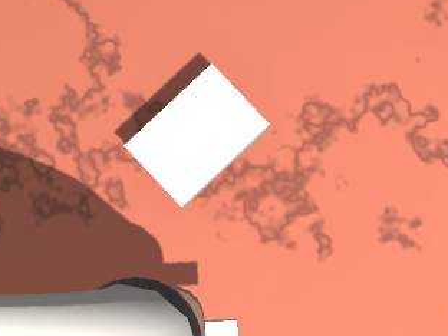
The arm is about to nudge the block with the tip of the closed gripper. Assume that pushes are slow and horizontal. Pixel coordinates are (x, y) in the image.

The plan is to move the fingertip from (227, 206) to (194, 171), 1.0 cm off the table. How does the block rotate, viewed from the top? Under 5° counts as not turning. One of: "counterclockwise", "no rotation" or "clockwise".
clockwise
